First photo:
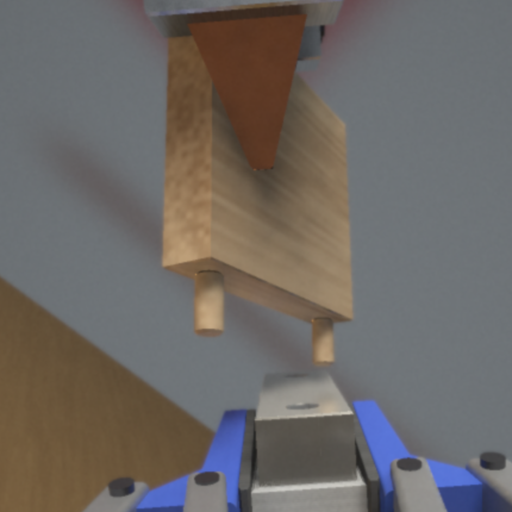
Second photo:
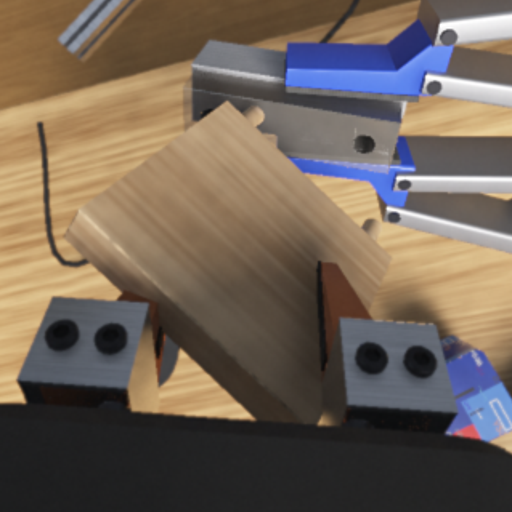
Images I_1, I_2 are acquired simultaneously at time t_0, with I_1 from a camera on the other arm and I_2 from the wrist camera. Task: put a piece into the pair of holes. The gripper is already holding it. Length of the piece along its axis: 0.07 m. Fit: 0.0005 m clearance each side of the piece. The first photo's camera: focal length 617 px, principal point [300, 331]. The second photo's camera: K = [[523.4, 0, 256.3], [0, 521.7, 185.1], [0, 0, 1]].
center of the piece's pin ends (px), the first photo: [274, 352]
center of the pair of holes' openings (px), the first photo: [298, 388]
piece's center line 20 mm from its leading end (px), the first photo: [273, 266]
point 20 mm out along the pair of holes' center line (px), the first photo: [293, 305]
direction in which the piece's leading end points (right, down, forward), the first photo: [0.02, 0.98, -0.20]
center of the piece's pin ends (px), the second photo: [315, 169]
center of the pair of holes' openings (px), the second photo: [285, 131]
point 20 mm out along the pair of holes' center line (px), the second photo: [273, 167]
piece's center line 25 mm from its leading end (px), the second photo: [279, 213]
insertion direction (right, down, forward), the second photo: [0.21, -0.59, 0.78]
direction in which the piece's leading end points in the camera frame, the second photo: [0.46, -0.49, 0.75]
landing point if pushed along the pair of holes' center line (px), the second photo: [319, 151]
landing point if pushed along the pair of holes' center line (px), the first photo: [277, 397]

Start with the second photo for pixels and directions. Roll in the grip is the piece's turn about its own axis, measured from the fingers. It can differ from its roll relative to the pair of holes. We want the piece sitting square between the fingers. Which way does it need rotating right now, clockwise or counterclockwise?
It needs rotating counterclockwise, by 31°.

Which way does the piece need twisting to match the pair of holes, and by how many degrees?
Counterclockwise, 30°

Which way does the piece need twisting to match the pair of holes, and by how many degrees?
Counterclockwise, 30°

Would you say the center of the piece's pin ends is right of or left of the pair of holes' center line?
right

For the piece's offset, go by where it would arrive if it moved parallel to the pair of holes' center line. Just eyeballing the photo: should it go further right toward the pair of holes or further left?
It should go further left.

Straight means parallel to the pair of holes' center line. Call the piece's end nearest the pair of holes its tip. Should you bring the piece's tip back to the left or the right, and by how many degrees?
The left, 15°

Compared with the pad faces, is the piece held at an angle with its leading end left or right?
right

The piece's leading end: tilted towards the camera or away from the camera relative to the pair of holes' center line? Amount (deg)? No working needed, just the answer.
1 deg away

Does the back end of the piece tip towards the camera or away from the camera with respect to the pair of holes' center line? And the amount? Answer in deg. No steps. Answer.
1 deg towards

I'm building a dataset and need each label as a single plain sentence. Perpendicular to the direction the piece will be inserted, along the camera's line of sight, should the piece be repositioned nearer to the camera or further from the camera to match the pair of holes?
It should be repositioned nearer to the camera.

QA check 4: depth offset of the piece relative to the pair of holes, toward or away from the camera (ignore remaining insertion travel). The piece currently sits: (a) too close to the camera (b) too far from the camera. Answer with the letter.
b

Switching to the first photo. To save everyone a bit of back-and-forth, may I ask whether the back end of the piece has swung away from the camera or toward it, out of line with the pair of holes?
Away

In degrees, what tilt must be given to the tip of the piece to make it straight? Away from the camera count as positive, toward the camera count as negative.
+15°
